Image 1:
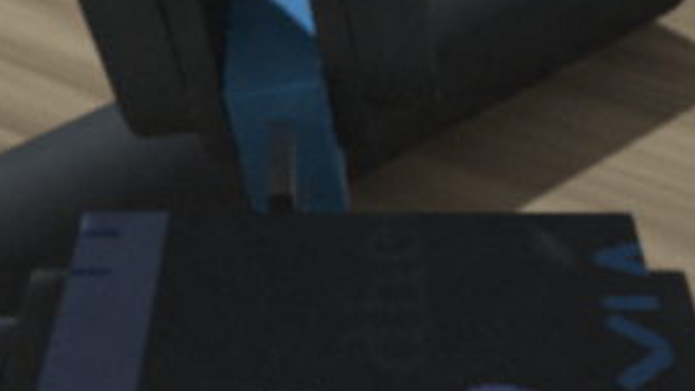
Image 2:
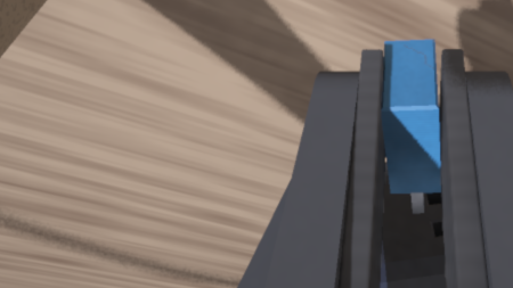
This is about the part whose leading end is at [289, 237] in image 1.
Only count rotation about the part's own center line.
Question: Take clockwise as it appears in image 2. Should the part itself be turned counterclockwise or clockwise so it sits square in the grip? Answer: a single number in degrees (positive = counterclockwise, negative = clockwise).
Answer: 0
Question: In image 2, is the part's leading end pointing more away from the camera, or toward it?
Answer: Away
